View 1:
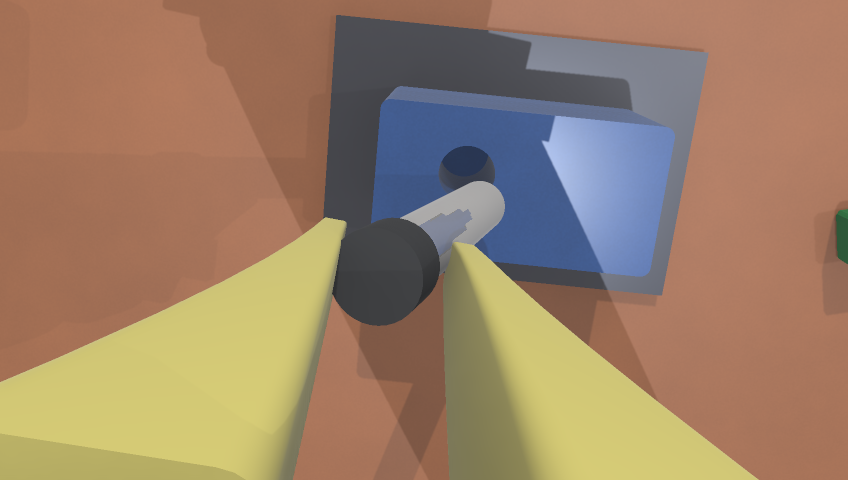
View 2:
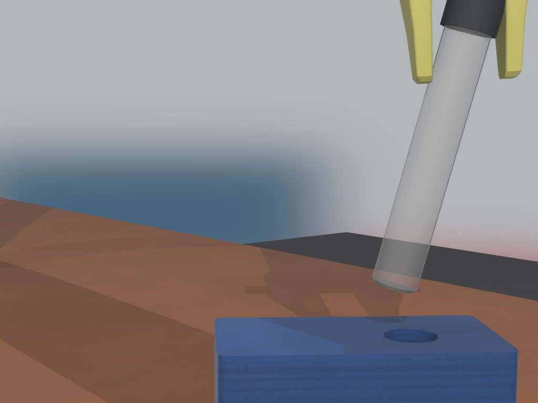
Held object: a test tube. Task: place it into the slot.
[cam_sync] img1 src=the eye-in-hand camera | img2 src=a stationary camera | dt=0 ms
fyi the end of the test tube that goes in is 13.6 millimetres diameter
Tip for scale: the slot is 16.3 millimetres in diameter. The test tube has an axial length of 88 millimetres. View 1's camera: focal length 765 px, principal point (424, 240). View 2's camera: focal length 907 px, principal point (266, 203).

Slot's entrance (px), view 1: (466, 174)
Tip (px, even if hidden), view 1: (480, 205)
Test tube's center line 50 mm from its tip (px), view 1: (434, 237)
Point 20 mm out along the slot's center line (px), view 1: (468, 187)
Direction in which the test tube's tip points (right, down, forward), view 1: [0.27, -0.17, 0.95]
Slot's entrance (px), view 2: (410, 335)
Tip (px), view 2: (393, 286)
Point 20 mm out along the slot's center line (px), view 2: (412, 268)
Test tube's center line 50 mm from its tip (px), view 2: (441, 123)
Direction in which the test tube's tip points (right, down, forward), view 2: [-0.25, 0.96, 0.14]
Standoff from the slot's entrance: 13.6 mm
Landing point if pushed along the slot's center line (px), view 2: (392, 331)
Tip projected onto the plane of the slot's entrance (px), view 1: (478, 195)

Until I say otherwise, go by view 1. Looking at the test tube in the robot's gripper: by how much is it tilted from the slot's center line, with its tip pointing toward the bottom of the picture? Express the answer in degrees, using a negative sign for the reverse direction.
4.8

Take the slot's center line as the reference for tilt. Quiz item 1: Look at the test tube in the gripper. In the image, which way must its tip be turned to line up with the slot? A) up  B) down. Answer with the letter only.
A

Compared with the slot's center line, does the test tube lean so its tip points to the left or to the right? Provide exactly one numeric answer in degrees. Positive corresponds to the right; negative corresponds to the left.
13.6

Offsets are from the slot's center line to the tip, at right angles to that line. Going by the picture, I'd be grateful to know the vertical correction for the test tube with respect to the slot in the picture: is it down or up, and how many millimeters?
Up, 6.1 mm

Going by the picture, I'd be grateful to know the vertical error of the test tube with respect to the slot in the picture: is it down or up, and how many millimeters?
Down, 6.1 mm

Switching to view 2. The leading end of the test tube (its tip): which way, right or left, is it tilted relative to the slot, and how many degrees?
Left, 14.5°

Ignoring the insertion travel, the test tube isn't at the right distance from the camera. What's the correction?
Bring it closer to the camera.

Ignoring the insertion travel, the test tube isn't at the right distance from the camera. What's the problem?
It's too far from the camera.
